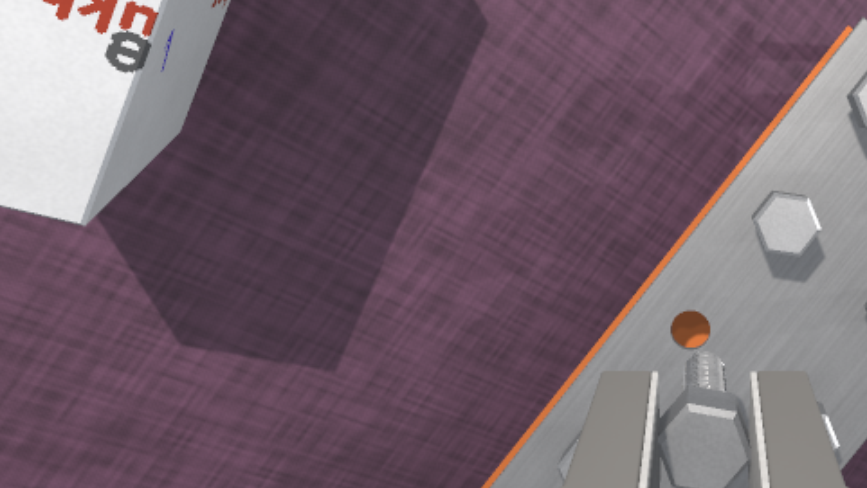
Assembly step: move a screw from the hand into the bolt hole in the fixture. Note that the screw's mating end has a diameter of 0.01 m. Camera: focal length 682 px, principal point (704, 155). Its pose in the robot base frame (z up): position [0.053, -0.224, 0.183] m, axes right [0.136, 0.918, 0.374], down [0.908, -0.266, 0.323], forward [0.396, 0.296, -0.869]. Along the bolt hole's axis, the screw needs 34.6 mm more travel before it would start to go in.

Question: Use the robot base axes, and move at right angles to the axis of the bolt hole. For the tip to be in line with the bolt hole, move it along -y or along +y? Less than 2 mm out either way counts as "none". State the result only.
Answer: -y
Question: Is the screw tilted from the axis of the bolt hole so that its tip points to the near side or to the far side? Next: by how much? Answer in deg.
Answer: Near side, 1°
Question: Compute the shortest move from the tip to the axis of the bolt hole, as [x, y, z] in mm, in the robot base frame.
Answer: [-0.5, -4.1, -1.7]
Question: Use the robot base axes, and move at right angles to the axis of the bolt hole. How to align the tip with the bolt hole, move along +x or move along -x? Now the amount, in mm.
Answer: -x, 0.5 mm
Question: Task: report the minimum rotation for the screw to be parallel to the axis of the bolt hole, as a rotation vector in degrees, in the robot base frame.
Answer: [1, -2, 0]
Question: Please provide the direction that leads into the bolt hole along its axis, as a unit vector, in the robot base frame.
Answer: [0.38, 0.31, -0.87]
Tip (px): (704, 370)
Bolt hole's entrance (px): (690, 330)
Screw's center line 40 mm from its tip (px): (704, 452)
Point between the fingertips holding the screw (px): (704, 423)
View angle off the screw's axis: 20°
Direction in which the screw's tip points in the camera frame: [0.00, -0.05, 1.00]
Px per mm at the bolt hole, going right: 3.5
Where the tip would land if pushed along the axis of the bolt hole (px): (705, 330)
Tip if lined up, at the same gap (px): (685, 370)
